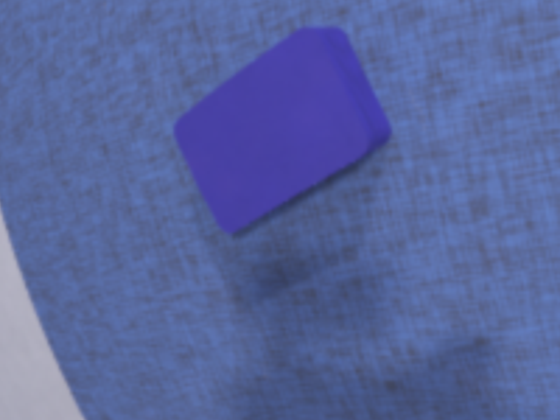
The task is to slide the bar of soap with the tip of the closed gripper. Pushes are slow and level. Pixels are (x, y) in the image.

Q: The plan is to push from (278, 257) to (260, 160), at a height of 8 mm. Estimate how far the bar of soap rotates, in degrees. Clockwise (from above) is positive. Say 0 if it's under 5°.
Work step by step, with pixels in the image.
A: In the image, it goes mostly up.
The center of mass is at (276, 130). Projected to the push's height, it's at (281, 129).
The push's line passes left of the center of mass.
Pushing up, left of the center of mass, turns it clockwise.
Answer: 27
